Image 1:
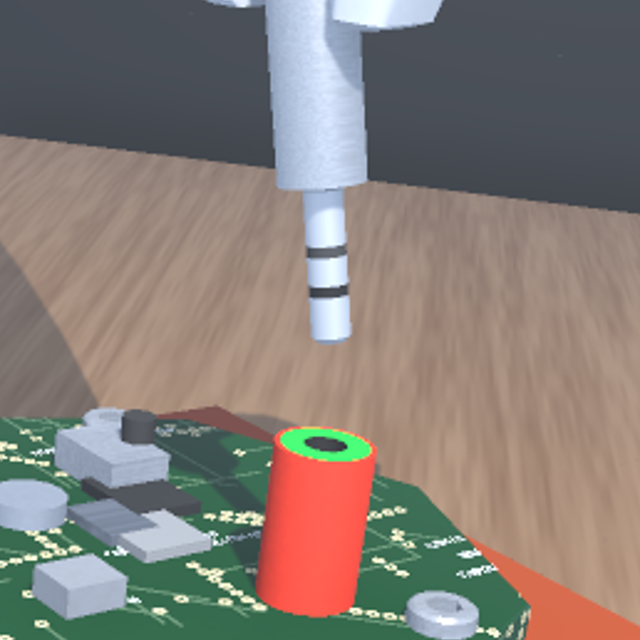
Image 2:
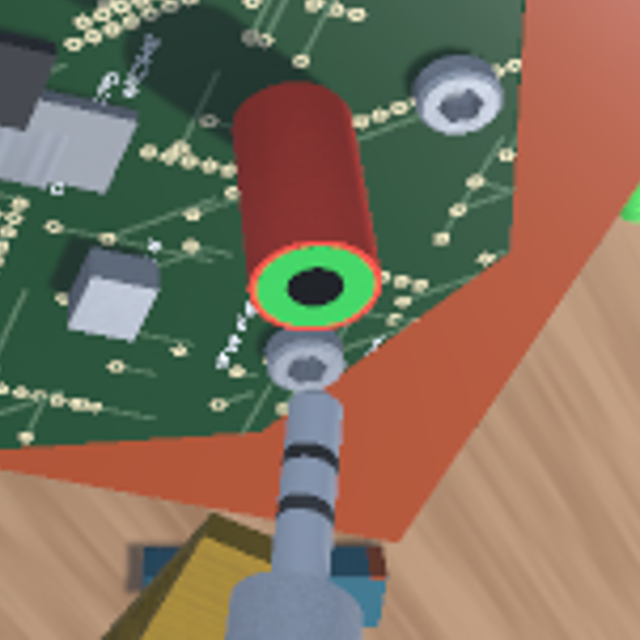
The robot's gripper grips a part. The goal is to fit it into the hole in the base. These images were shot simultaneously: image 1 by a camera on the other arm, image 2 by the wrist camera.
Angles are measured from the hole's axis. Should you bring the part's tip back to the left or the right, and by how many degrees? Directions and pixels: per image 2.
The left, 12°
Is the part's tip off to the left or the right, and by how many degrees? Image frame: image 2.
The right, 12°
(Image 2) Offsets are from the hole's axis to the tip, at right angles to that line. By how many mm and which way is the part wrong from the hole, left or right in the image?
1 mm left
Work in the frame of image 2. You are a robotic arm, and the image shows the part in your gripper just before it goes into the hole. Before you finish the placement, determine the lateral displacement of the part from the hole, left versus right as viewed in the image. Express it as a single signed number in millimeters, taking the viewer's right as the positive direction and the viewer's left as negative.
-1 mm
